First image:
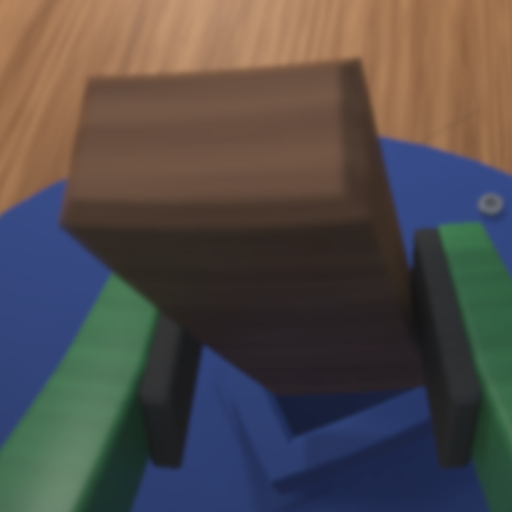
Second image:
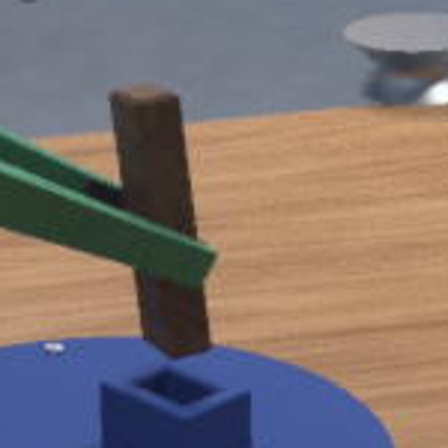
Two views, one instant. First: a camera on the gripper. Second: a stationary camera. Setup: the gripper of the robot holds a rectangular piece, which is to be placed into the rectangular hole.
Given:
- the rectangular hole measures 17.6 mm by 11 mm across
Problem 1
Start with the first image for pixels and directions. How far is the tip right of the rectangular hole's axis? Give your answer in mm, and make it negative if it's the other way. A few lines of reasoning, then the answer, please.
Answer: Tip at (349, 354), rectangular hole at (341, 376)
Gap along the axis ≈ 9.5 mm
Pushed straight in, it lands at (349, 372)
Its miss has a component of 8.0 px right
Scale that way ≈ 8.02 px/mm
Offset = 8.0 / 8.02 = 1.0 mm
So: 1.0
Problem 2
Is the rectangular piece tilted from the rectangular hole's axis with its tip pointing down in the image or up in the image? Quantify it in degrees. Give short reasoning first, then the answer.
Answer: Tip at (349, 354)
50 mm back along its center line: (246, 200)
If it were straight, that would be at (349, 155)
The difference has a component of 40.4 px down in the image
At about 13.11 px/mm, that's 40.4 / 13.11 = 3.1 mm
Its tail end leans asin(3.1 / 50) = 4° that way, so its tip points up in the image
So: up, 4°
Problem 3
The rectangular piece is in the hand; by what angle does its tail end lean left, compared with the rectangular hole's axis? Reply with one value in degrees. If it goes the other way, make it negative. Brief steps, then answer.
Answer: Tip at (349, 354)
50 mm back along its center line: (246, 200)
If it were straight, that would be at (349, 155)
The difference has a component of 103.6 px left
At about 15.7 px/mm, that's 103.6 / 15.7 = 6.6 mm
Its tail end leans asin(6.6 / 50) = 8° that way, so its tip points right
So: 8
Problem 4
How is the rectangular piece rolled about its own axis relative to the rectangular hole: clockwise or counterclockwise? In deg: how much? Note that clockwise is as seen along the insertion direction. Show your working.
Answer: Across its tip, its midline runs from (287, 357) to (413, 349)
Matched to the rectangular hole, that would run from (292, 378) to (406, 328)
So it's rolled about 23° clockwise
So: clockwise, 23°
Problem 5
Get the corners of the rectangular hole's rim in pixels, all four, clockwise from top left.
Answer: (260, 365), (386, 316), (424, 383), (293, 436)
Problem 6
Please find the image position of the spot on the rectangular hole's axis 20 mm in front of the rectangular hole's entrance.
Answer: (340, 334)
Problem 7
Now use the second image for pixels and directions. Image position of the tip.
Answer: (177, 348)
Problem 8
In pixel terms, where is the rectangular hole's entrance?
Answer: (174, 385)
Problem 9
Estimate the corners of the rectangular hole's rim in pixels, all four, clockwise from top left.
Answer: (130, 381), (165, 366), (219, 389), (184, 404)
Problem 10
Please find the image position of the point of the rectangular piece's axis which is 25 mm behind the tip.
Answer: (163, 241)
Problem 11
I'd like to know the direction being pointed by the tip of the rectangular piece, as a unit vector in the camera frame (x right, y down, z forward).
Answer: [0.15, 0.95, 0.27]
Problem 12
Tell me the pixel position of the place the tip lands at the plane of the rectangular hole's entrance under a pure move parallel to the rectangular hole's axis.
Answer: (178, 386)
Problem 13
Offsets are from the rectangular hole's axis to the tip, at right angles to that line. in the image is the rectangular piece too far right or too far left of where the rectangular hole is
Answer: too far right
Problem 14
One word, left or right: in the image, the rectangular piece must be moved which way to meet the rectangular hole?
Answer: left
